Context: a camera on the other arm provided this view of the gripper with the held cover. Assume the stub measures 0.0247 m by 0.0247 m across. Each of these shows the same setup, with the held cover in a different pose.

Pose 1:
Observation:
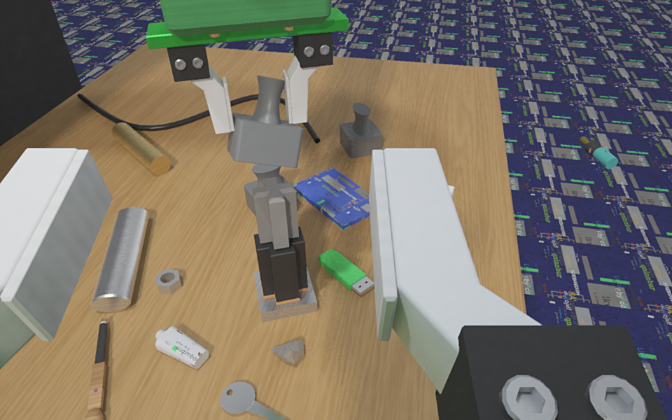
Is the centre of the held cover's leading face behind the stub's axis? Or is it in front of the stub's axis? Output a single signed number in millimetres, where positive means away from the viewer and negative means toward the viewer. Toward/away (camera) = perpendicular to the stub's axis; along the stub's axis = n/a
0.0
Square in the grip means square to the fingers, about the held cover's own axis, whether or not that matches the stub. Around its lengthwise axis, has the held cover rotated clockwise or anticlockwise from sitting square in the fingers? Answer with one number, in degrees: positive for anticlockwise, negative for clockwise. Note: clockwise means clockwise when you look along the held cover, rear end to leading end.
5
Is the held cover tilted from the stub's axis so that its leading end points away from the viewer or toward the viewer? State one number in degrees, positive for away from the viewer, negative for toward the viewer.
-22
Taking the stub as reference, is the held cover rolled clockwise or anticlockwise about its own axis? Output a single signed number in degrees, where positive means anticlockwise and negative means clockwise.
2
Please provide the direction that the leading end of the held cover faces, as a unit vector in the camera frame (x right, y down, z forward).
[-0.17, 0.95, 0.26]

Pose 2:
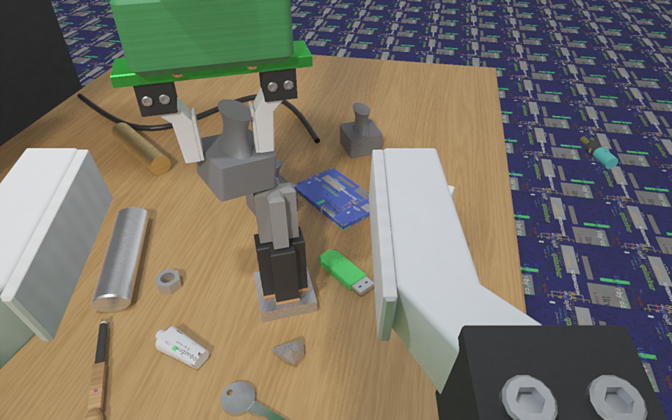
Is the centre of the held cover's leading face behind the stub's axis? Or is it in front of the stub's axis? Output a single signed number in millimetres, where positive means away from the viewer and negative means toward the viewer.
5.5
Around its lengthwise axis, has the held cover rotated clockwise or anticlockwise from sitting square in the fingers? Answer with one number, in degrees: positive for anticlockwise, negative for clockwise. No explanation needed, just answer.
21
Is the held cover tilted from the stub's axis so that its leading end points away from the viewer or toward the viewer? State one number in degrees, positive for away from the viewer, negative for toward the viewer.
-1
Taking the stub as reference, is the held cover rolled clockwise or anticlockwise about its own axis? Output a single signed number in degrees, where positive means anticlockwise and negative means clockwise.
21
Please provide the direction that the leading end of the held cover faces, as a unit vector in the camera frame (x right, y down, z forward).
[-0.12, 0.80, 0.59]

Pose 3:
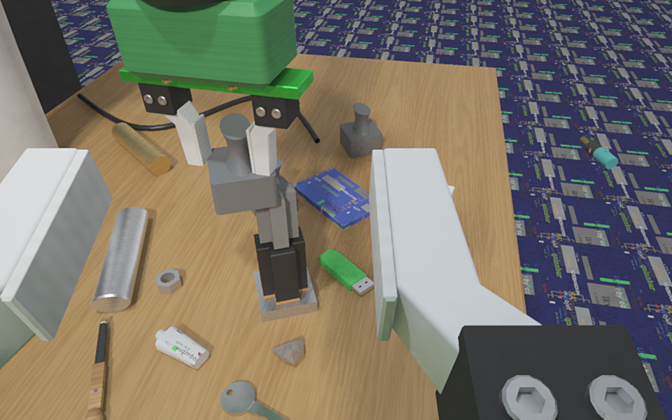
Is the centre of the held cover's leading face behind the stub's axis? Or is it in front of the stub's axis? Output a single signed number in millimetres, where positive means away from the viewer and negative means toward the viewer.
-2.3
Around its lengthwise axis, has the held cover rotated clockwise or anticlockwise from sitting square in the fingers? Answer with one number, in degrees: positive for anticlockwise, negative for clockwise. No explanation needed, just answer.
31
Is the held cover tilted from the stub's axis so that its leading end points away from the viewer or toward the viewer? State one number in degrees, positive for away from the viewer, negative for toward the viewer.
2
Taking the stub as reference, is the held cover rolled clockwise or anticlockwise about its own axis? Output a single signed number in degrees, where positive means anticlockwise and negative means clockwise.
1
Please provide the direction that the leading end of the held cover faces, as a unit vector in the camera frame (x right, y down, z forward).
[-0.02, 0.76, 0.65]

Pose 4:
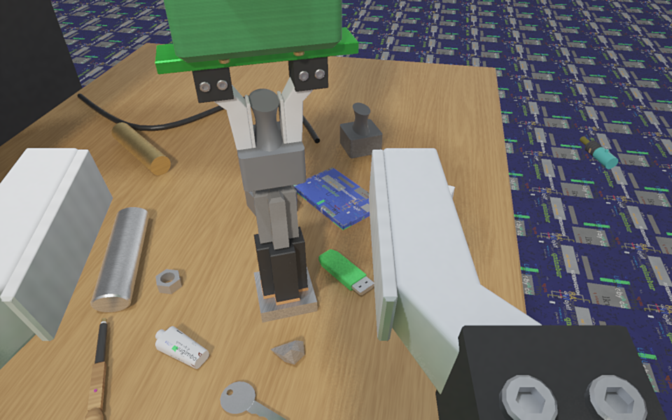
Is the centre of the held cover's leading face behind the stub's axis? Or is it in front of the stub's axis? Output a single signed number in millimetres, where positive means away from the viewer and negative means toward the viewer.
0.0
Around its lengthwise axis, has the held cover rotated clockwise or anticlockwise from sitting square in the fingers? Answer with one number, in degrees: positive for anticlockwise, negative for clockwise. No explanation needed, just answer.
0
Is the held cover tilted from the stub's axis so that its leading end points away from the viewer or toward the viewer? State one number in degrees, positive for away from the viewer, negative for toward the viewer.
0
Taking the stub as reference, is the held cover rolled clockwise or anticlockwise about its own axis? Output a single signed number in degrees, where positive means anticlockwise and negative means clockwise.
0
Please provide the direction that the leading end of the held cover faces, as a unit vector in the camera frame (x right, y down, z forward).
[0.01, 0.78, 0.63]

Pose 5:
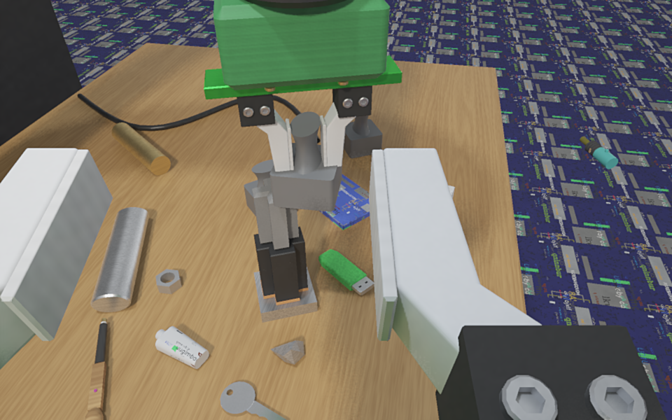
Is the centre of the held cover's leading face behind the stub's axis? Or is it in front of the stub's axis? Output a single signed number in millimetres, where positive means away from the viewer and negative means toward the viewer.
-6.6
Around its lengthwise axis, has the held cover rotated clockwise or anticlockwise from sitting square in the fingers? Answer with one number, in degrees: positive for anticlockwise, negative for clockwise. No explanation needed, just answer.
-19
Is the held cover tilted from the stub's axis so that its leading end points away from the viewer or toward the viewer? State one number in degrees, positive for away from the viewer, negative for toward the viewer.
0
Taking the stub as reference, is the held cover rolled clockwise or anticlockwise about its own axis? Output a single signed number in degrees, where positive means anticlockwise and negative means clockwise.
-23
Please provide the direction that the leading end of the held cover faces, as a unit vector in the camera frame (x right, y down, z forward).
[0.01, 0.78, 0.63]
